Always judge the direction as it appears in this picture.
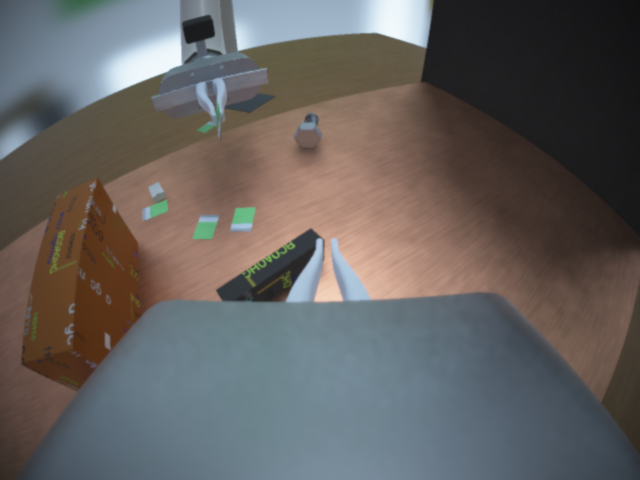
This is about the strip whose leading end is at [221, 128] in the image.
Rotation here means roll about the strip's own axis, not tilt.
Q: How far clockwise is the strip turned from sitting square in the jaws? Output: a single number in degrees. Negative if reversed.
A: 14.6
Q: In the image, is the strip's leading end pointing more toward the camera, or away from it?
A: Toward
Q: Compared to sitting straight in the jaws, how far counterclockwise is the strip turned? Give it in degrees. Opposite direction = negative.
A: -14.6
